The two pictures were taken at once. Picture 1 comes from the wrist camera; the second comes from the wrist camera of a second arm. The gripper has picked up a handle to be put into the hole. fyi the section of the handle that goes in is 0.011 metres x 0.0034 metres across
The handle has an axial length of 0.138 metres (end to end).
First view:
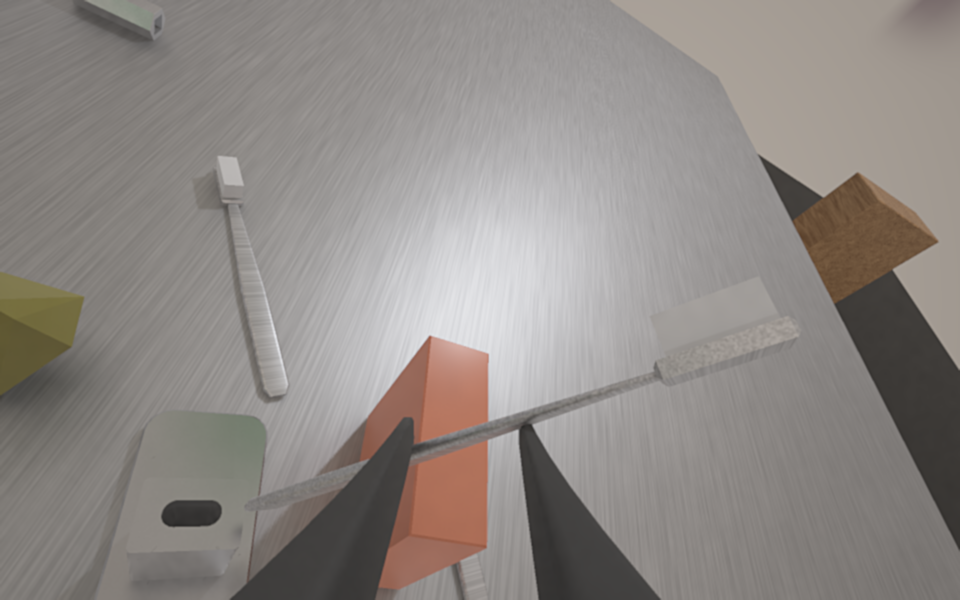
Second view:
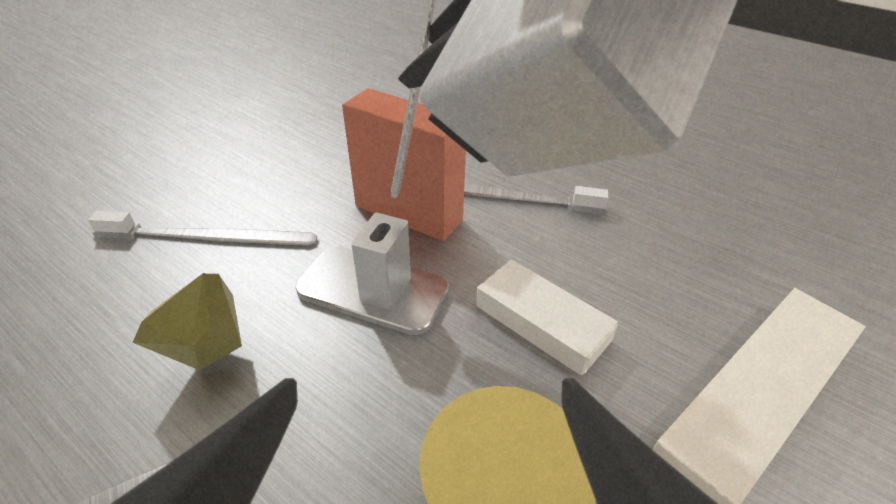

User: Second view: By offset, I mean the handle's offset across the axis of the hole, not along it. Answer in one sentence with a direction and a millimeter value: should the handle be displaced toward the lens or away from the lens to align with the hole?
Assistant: It should be displaced 11.9 mm toward the lens.

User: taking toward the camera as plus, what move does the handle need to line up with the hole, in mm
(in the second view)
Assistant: +11.9 mm

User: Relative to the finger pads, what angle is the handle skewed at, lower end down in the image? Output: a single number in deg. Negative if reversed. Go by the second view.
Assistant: 61

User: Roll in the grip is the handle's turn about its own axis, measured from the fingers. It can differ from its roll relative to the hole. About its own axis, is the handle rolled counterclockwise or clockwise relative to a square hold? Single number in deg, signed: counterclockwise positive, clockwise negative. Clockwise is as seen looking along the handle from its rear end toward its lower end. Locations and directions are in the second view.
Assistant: 29

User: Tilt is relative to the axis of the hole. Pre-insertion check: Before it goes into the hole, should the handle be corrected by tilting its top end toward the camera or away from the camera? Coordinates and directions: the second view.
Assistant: Its top end should be tilted 31° toward the camera.

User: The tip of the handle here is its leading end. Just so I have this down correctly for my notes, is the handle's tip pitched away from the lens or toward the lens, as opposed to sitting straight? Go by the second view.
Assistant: Toward

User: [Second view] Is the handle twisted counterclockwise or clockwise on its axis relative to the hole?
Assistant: counterclockwise

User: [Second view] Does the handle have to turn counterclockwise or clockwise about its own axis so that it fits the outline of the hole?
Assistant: clockwise

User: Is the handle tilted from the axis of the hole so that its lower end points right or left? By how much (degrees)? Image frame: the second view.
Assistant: left, 15 deg

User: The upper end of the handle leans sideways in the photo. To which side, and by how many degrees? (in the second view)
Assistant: Right, 15°
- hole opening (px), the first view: (192, 513)
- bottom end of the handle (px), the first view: (254, 506)
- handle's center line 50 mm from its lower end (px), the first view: (404, 457)
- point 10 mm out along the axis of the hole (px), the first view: (194, 503)
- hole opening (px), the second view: (380, 232)
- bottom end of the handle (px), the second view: (394, 197)
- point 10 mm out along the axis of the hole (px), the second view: (378, 216)
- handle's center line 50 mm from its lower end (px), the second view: (414, 95)
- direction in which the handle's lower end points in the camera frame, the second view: [-0.21, 0.96, 0.18]
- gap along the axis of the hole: 12.1 mm
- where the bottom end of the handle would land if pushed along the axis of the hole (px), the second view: (395, 216)
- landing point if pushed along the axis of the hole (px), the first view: (248, 518)

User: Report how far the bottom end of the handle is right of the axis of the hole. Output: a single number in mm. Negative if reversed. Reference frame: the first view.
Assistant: 14.5

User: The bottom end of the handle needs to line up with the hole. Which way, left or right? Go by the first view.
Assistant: left
